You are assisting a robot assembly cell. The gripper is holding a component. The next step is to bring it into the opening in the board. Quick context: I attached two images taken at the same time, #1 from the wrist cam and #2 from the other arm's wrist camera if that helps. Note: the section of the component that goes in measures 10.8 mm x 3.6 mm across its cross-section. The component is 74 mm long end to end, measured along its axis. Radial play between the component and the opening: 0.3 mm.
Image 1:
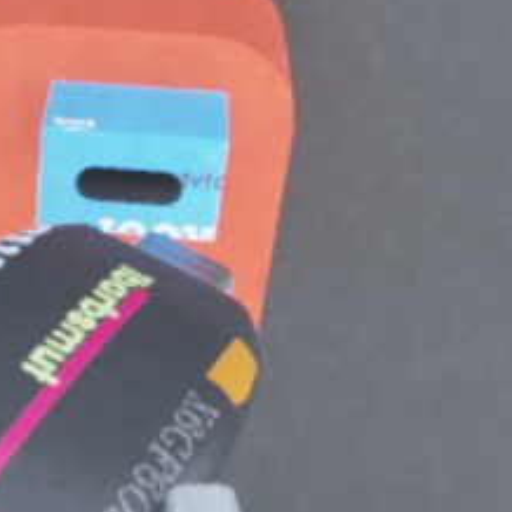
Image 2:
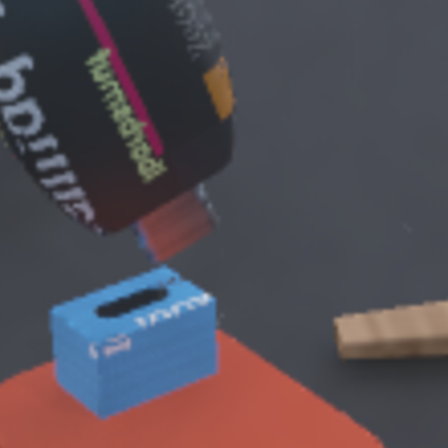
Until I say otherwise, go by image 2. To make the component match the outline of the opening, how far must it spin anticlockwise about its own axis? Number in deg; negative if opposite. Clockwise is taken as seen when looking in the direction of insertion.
13

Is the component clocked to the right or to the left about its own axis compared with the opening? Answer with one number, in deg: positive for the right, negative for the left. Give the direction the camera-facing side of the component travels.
-13

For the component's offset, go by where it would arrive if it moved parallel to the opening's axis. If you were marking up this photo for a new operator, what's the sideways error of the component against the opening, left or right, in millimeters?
Right, 7 mm

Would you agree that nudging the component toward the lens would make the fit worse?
No

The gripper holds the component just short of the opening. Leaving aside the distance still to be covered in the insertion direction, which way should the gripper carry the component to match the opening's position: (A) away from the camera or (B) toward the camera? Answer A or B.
B

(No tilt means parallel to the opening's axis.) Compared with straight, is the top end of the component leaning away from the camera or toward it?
Toward

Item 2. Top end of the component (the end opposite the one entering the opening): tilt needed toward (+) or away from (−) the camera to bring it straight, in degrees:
-11°

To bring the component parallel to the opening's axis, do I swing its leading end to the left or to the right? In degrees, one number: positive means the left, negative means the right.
19
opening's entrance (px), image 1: (128, 186)
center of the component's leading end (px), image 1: (186, 262)
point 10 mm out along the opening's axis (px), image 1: (124, 234)
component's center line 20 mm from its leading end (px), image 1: (101, 359)
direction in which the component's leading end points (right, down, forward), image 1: [0.52, -0.49, 0.70]
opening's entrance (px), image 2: (132, 302)
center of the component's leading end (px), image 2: (183, 239)
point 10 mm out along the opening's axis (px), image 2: (128, 236)
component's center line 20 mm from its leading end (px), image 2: (126, 125)
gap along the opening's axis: 9 mm
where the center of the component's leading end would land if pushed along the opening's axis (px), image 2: (185, 296)
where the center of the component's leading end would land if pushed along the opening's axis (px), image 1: (187, 219)
